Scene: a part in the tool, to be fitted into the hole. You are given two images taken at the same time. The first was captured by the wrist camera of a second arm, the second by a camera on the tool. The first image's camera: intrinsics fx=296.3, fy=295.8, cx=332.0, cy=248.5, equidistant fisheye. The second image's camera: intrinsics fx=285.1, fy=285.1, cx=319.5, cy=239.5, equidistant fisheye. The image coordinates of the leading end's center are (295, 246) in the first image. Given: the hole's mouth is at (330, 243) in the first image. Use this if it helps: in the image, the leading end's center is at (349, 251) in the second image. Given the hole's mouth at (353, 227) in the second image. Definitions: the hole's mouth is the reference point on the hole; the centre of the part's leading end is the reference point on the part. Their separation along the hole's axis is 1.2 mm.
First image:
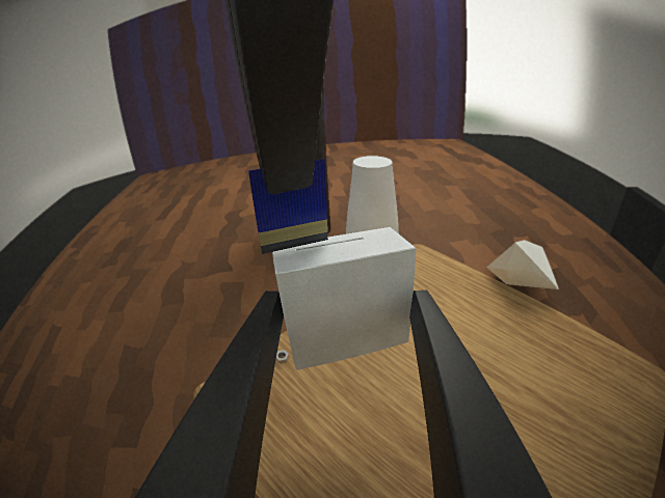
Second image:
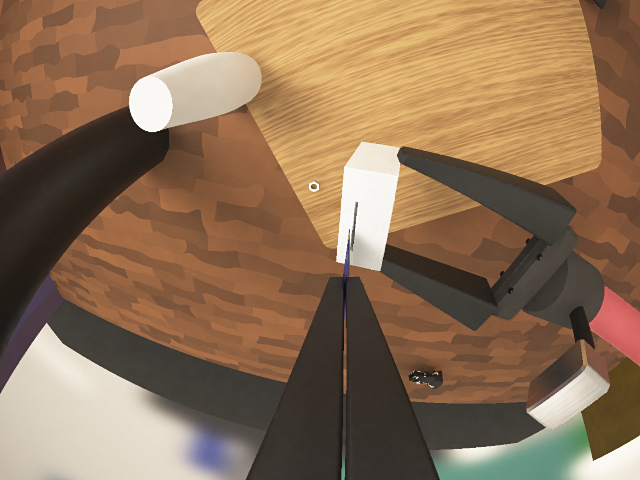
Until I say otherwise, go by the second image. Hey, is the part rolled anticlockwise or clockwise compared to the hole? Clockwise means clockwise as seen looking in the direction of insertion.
anticlockwise

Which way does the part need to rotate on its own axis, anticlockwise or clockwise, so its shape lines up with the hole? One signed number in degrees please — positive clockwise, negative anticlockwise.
5.8

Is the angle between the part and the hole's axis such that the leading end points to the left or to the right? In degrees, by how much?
7.7° left

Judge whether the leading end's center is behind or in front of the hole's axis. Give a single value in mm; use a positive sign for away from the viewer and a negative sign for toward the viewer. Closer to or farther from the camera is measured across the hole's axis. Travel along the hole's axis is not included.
14.8

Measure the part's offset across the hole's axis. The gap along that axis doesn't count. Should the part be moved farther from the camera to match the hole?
No

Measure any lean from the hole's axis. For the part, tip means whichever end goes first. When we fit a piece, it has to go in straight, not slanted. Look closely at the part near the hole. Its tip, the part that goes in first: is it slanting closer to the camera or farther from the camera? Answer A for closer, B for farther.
B

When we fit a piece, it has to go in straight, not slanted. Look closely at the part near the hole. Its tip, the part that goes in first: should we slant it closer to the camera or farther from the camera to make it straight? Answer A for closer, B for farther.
A
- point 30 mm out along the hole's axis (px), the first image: (324, 174)
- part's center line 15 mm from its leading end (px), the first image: (292, 214)
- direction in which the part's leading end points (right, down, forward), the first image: [0.03, 0.84, 0.54]
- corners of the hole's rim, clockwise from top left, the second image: (355, 201), (358, 202), (352, 251), (349, 250)
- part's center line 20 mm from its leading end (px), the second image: (346, 275)
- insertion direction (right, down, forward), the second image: [0.29, -0.54, 0.79]
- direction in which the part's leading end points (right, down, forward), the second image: [0.15, -0.55, 0.82]
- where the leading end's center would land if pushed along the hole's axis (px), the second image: (350, 250)
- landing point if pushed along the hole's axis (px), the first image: (295, 249)

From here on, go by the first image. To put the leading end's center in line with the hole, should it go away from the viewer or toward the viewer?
away

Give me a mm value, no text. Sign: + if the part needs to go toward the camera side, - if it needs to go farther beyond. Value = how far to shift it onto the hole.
-1.7
